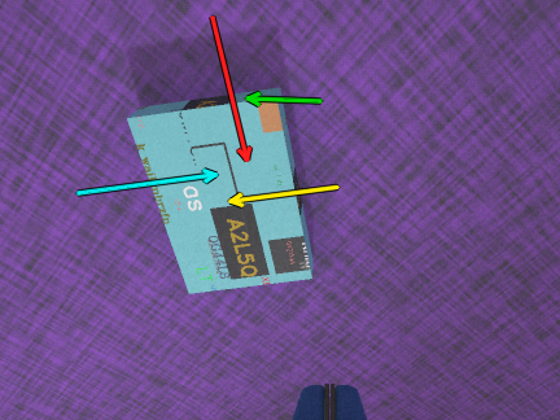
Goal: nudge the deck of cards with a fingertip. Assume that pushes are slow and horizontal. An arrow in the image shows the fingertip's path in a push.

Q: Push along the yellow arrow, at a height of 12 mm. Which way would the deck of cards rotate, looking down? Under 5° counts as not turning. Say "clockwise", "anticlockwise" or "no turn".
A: no turn
